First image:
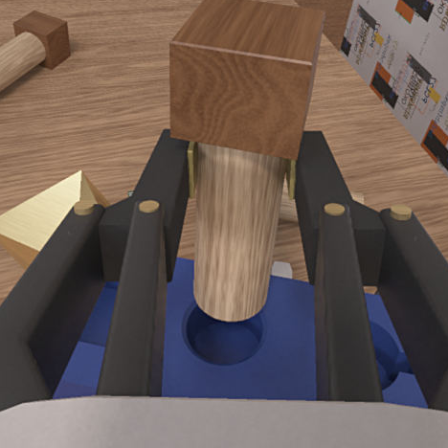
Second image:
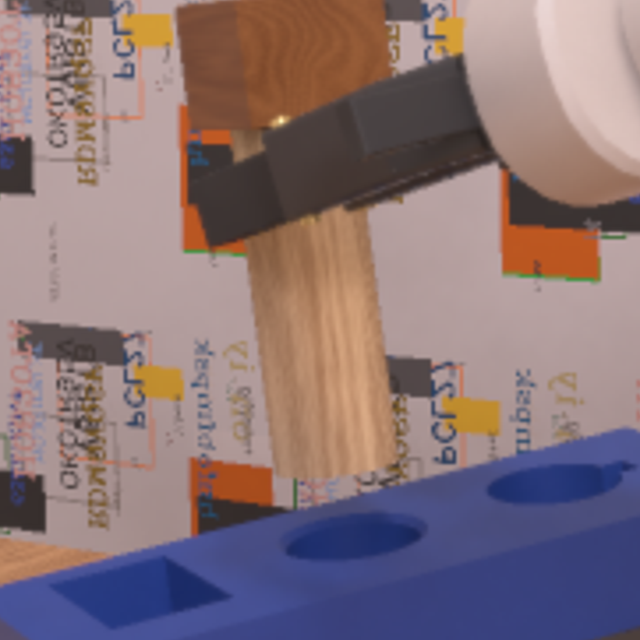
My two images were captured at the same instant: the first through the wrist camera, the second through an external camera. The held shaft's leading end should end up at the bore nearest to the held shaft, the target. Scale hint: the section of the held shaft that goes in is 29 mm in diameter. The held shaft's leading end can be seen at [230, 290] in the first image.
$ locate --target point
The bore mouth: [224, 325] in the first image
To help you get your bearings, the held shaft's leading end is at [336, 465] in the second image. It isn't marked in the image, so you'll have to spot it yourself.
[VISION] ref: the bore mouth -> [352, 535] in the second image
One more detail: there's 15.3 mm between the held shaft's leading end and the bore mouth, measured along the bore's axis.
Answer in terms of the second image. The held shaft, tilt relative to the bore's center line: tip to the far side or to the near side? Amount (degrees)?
near side, 6°

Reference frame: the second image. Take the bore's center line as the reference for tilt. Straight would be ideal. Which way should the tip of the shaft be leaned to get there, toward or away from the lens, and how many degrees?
Away from the lens, 6°

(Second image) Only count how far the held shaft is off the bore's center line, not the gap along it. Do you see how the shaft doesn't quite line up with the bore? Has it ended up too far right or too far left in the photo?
It's ended up too far left.

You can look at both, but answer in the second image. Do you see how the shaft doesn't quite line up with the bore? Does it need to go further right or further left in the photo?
It needs to go further right.

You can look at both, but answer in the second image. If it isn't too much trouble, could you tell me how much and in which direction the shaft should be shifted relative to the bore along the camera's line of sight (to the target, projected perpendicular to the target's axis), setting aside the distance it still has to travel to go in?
6.1 mm toward the camera

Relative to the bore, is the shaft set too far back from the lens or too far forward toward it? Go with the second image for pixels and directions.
Too far back from the lens, 6.1 mm.

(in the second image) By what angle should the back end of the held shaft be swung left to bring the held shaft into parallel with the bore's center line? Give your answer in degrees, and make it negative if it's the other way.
0

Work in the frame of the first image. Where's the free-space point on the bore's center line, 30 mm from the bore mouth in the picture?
[223, 280]

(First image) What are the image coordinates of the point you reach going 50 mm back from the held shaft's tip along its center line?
[238, 194]

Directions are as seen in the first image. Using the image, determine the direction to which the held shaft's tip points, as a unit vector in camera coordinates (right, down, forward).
[-0.06, 0.80, 0.60]

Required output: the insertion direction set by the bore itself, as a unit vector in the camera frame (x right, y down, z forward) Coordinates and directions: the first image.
[0.01, 0.75, 0.66]

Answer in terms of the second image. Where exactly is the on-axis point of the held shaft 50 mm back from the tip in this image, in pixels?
[309, 252]

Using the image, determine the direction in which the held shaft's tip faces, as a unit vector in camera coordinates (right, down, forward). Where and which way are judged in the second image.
[0.13, 0.99, 0.04]

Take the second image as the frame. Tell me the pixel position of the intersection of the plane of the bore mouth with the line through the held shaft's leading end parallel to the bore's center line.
[344, 529]

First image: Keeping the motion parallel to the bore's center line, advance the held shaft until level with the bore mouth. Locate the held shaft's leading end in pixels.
[230, 312]

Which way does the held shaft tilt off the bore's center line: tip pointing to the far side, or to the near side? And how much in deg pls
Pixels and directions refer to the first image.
near side, 4°

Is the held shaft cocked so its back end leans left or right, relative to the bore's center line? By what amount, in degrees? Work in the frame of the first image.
right, 4°

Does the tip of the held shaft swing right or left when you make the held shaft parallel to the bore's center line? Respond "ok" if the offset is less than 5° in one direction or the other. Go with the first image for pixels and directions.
ok

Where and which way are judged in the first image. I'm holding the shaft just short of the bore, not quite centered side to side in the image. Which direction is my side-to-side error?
Rightward.

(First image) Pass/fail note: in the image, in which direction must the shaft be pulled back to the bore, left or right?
Left
